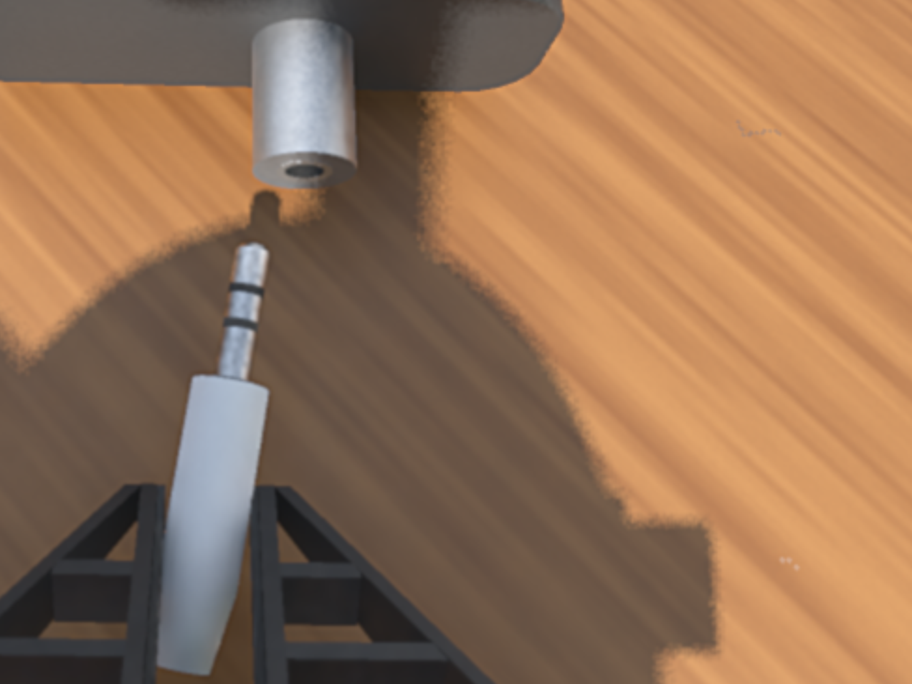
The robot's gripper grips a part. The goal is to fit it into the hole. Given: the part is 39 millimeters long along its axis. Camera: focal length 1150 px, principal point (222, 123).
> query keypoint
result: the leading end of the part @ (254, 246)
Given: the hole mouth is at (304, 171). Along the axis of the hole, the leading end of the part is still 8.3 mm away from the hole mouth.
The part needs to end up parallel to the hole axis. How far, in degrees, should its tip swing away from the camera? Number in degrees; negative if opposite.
2
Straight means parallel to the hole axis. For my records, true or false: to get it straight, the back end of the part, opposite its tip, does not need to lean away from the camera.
True
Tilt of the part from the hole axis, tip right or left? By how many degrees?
right, 9°
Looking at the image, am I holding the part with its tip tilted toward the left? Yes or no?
No
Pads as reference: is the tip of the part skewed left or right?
right
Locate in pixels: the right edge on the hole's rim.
(324, 170)
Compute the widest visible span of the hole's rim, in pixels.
40 px
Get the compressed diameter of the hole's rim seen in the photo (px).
14 px
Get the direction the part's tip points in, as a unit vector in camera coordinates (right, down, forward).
[0.17, -0.92, 0.35]
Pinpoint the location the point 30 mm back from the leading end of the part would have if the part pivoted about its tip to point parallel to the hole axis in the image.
(253, 563)
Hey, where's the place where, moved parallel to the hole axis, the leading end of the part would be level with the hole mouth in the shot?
(254, 170)
